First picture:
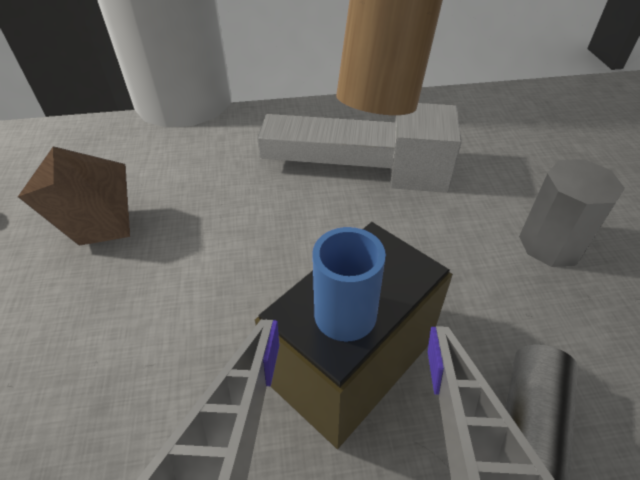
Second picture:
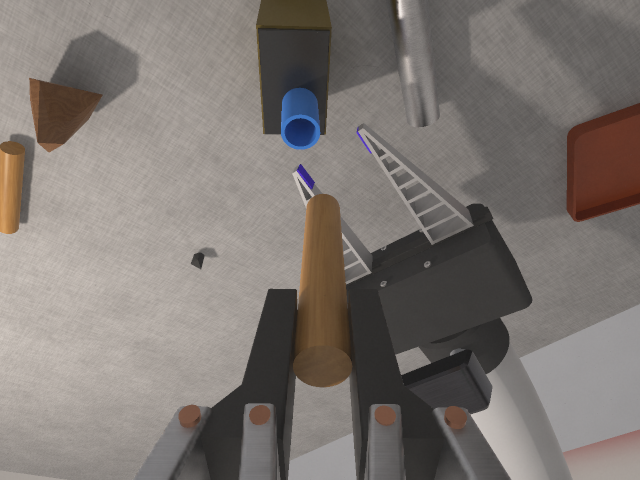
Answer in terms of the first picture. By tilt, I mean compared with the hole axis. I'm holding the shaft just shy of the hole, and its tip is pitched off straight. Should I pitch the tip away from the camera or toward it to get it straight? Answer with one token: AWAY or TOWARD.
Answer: AWAY

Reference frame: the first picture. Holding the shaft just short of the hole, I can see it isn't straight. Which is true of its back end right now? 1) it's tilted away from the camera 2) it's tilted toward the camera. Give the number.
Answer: 1

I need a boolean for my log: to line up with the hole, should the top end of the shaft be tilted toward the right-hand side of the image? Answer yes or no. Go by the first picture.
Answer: no

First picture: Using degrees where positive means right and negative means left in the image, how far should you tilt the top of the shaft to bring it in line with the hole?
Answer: -6°

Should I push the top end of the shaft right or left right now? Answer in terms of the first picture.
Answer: Left

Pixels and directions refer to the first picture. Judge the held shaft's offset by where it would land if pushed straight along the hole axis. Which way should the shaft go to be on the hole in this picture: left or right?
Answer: left

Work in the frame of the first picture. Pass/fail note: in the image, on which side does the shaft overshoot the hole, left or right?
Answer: Right

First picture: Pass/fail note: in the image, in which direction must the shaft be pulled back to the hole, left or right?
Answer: Left

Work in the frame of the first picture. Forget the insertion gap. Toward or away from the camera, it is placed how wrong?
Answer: Too much toward the camera

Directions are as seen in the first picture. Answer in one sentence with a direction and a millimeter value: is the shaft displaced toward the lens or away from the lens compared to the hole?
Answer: It is displaced 12 mm toward the lens.

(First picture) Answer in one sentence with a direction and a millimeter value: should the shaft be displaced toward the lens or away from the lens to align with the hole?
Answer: It should be displaced 12 mm away from the lens.
